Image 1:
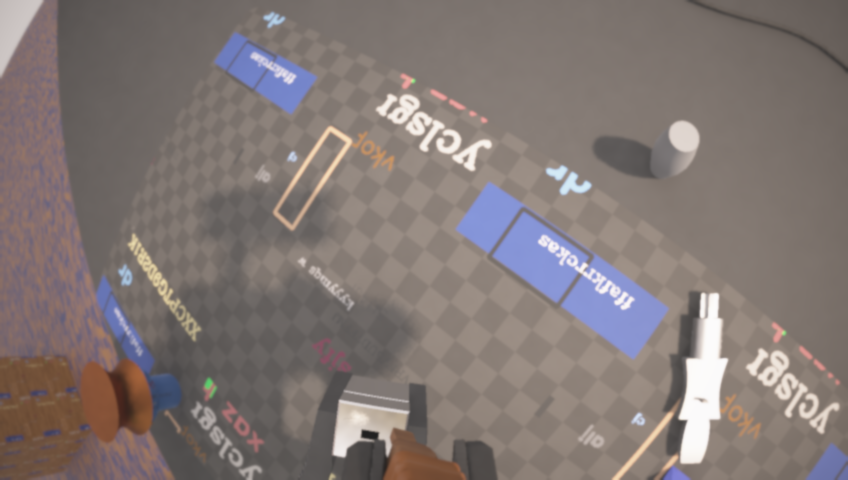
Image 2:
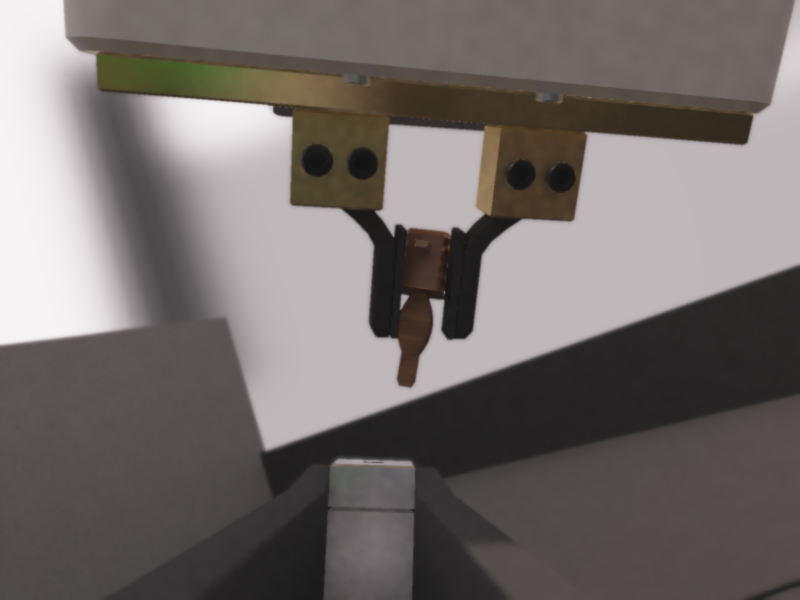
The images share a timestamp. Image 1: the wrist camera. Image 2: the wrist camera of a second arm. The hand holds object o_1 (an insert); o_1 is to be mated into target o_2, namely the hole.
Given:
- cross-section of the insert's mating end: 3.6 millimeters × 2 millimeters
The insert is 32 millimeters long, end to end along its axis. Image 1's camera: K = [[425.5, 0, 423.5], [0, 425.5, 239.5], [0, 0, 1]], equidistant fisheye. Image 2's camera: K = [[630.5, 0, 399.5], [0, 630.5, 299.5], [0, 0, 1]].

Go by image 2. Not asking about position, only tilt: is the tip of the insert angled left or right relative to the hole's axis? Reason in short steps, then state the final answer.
Tip at (404, 386)
30 mm back along its center line: (428, 244)
If it were straight, that would be at (409, 242)
The difference has a component of 19.7 px right
At about 4.77 px/mm, that's 19.7 / 4.77 = 4.1 mm
Its rear end leans asin(4.1 / 30) = 8° that way, so its tip points left
Final answer: Left

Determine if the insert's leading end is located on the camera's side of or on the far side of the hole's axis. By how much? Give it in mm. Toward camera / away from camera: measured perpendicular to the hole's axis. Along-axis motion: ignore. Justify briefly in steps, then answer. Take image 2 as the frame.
Image 2: tip at (404, 386), hole at (373, 462)
Image 1: tip at (400, 432), hole at (369, 435)
Let g be the gap along the axis, d the offset away from image 2's camera, and s the offset to the right in image 2
s ≈ 5.5 mm
In image 2 it looks 14.8 mm out along the axis: 1.0 g + 0.07 d = 14.8
In image 1 it looks -1.6 mm out along the axis: 0.38 g - 0.92 d - 0.06 s = -1.6
Solving: g = 14.3 mm, d = 7.3 mm
Final answer: Far side, 7.3 mm

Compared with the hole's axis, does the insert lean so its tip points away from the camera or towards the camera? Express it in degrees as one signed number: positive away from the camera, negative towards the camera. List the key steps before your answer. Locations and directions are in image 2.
If it were straight, the insert would be seen about 93° from end-on
It's seen about 93° from end-on
Its rear end leans 93 - 93 = 0°
Final answer: 0

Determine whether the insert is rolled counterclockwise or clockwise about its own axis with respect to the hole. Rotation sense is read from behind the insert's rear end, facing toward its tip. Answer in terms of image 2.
Clockwise

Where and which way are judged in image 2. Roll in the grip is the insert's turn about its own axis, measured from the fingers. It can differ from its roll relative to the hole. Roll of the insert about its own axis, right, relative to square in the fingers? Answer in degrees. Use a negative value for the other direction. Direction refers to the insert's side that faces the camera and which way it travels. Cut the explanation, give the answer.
-20
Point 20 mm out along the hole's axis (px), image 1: (360, 477)
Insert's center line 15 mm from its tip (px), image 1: (413, 470)
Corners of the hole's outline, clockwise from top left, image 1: (361, 428), (379, 432), (378, 441), (360, 438)
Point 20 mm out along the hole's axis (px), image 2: (377, 354)
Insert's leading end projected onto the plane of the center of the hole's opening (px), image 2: (402, 460)
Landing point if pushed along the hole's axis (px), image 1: (401, 408)

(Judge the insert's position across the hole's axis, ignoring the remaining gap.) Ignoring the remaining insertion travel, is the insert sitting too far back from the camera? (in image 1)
No.

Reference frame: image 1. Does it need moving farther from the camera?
Yes.
